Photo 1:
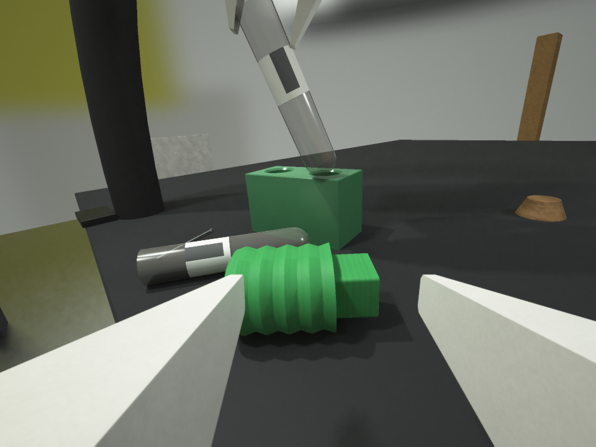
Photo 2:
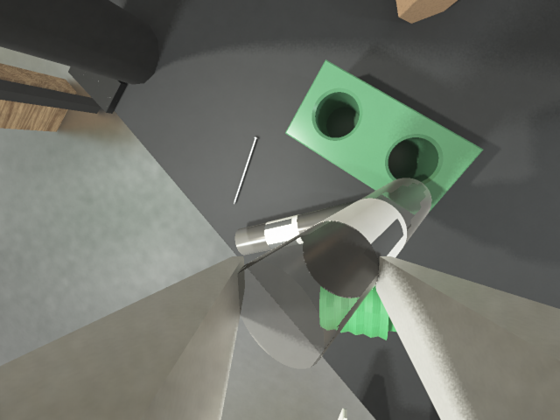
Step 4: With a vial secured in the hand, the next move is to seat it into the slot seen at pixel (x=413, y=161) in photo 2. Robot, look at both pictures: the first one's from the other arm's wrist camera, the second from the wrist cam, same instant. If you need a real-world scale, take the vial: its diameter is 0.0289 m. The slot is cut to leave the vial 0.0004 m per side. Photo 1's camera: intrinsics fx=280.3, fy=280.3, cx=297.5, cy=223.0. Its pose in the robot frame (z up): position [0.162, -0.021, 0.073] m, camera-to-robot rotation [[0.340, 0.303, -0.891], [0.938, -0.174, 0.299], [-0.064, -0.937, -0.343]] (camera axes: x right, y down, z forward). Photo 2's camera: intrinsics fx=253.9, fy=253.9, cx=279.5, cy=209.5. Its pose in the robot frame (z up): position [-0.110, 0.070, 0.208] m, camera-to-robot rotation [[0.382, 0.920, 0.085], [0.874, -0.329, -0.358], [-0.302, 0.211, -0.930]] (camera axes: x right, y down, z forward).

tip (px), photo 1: (326,173)
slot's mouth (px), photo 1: (325,172)
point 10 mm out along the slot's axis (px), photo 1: (325,162)
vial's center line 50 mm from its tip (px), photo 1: (303,121)
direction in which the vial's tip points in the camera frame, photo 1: [0.43, 0.83, 0.37]
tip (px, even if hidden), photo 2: (410,196)
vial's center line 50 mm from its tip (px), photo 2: (385,217)
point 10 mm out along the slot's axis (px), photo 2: (416,161)
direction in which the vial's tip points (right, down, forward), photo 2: [0.63, -0.25, 0.74]
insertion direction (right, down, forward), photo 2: [0.30, -0.21, 0.93]
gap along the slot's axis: 3.2 mm
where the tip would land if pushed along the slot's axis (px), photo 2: (409,195)
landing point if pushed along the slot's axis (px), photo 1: (326,177)

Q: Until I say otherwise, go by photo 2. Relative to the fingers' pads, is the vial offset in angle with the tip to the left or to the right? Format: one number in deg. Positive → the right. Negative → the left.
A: +39

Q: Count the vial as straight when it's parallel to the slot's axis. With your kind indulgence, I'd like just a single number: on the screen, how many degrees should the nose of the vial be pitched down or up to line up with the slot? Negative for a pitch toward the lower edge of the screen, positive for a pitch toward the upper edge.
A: -5°

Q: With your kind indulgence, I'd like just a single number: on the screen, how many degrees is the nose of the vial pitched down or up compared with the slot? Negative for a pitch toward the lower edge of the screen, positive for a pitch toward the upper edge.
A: +5°

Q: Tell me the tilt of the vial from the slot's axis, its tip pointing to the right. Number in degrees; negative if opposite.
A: +21

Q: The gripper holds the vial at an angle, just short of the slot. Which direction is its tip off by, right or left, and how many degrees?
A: Right, 21 degrees

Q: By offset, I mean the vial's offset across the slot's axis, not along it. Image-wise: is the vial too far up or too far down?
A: Too far down

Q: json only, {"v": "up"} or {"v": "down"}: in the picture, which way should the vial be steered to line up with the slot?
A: {"v": "up"}
